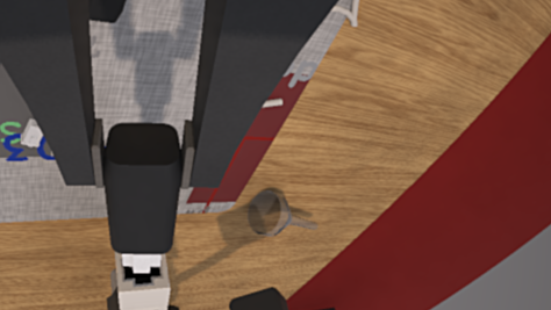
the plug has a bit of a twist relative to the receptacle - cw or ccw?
cw
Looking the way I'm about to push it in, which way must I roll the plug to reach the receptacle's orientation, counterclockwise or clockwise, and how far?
Counterclockwise, 6°.
